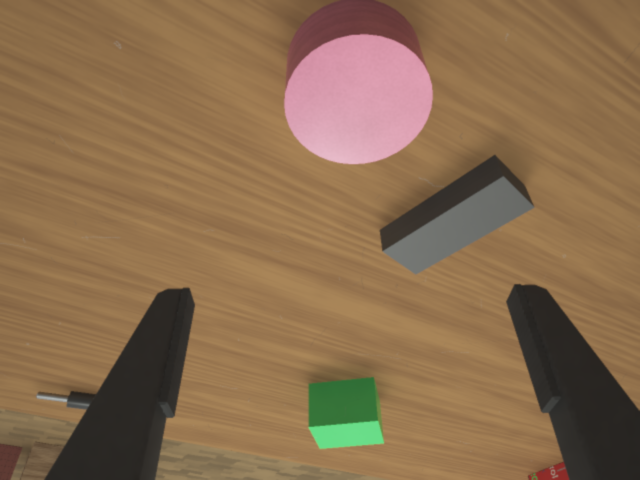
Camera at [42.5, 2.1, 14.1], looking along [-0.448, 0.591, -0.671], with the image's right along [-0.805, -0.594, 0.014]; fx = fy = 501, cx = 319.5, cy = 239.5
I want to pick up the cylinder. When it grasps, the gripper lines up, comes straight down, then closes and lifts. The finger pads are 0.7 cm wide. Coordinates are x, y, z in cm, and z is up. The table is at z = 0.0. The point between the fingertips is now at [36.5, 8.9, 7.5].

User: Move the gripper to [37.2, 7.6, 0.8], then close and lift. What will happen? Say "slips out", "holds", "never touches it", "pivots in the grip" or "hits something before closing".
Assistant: holds

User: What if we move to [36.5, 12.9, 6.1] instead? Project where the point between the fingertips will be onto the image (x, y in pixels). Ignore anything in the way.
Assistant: [260, 321]

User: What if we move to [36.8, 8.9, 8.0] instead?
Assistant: [340, 306]
